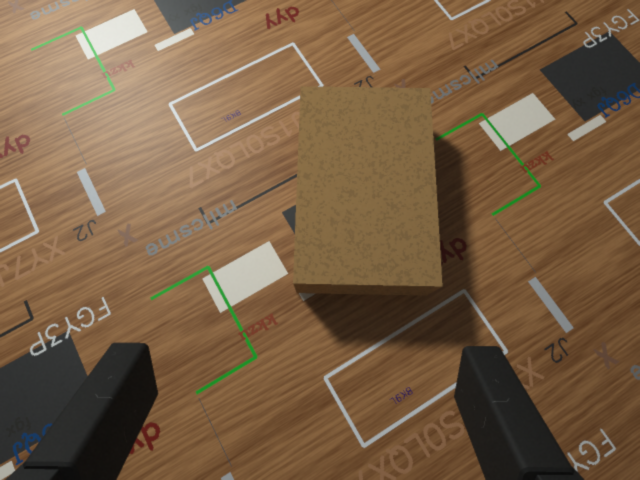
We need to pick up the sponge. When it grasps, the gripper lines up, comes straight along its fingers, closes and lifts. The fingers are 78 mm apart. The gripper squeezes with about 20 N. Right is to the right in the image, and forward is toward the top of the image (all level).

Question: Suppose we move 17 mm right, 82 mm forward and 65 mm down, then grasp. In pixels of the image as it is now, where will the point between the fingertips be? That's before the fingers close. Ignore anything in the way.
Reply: (348, 182)

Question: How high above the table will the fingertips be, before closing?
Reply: 9 mm

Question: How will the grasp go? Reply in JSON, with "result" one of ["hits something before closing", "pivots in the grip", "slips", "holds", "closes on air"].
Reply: {"result": "holds"}

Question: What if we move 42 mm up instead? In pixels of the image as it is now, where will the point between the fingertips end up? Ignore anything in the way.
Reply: (295, 382)

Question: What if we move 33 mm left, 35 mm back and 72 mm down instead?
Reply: (229, 455)
